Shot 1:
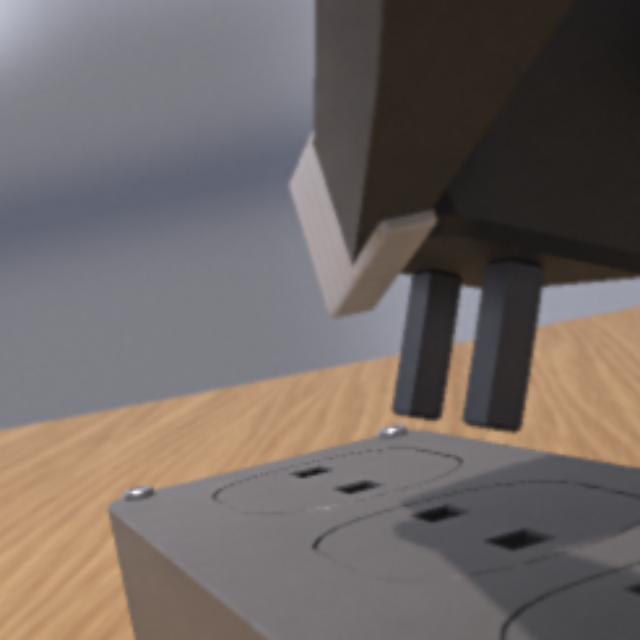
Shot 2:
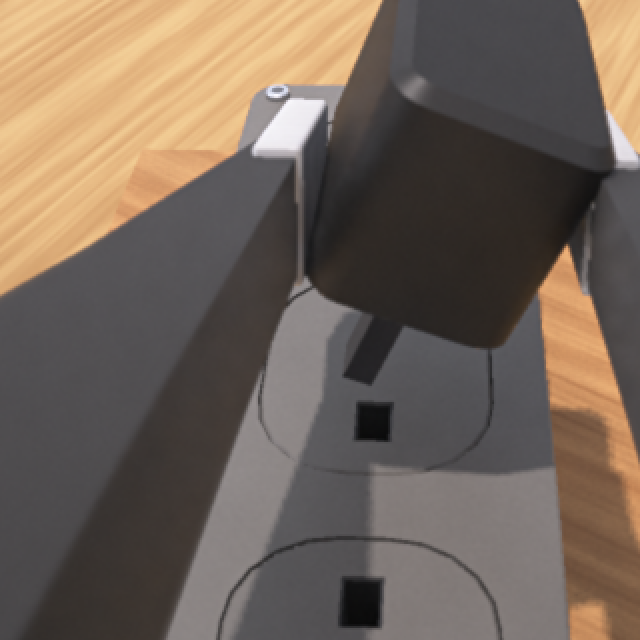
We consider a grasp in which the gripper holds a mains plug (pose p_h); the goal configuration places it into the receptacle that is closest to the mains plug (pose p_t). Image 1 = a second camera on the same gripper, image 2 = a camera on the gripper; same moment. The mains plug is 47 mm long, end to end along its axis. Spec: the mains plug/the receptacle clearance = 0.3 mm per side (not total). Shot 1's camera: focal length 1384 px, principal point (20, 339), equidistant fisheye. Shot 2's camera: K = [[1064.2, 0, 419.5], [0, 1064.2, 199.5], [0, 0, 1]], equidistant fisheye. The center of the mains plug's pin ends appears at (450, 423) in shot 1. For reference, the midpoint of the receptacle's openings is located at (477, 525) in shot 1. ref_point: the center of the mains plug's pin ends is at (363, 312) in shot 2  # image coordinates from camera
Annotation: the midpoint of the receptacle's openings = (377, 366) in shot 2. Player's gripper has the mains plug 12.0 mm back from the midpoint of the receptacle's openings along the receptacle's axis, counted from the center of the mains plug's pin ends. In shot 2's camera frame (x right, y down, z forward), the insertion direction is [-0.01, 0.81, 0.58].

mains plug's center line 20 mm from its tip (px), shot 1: (477, 239)
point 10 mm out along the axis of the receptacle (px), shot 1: (462, 437)
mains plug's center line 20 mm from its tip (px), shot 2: (418, 204)
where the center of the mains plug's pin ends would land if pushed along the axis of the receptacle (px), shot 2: (365, 373)
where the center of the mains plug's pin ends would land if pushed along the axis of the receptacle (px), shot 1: (469, 531)
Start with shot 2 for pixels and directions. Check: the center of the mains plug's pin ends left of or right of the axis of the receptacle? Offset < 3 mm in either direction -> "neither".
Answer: neither
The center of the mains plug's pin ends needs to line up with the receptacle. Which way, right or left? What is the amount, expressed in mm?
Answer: 1.8 mm right
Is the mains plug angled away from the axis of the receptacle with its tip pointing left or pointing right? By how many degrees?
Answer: 21° left
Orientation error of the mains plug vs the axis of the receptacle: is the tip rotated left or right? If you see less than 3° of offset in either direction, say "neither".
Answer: left
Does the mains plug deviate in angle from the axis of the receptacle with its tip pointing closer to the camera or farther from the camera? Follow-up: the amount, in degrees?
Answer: 1° farther
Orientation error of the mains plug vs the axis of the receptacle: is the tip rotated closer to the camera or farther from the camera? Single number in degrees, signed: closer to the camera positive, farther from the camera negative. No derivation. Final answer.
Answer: -1
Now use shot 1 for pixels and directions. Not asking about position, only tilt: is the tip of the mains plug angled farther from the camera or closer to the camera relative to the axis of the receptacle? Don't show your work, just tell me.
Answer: closer
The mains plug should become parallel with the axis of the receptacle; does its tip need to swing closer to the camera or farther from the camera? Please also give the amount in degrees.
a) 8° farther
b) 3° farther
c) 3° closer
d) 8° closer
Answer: a
